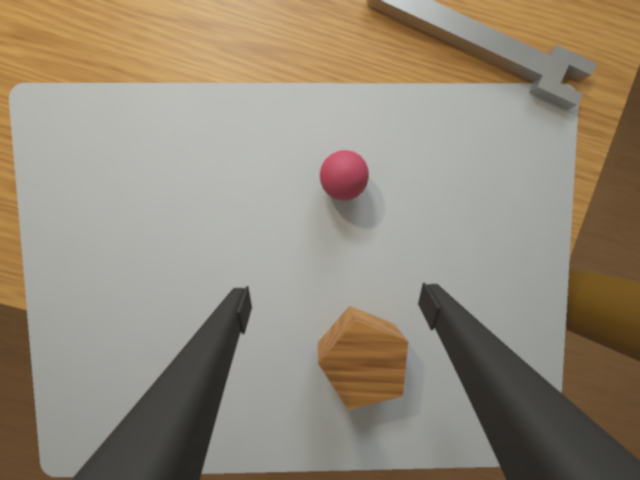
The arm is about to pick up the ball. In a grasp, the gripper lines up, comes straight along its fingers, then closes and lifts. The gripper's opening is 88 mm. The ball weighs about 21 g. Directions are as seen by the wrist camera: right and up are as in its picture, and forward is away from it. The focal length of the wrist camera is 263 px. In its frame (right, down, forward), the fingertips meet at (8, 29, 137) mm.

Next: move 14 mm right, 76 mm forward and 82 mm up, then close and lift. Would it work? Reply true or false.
true

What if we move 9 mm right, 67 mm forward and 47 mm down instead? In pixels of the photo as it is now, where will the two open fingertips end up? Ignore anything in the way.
(284, 339) and (398, 337)

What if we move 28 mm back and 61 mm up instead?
(232, 164) and (445, 161)

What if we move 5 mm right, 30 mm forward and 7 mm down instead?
(270, 298) and (409, 295)

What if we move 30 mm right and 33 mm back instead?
(304, 315) and (527, 310)

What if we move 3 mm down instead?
(250, 302) and (419, 298)

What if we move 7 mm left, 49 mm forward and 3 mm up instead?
(259, 277) and (383, 275)

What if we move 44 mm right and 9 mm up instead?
(336, 280) and (504, 276)
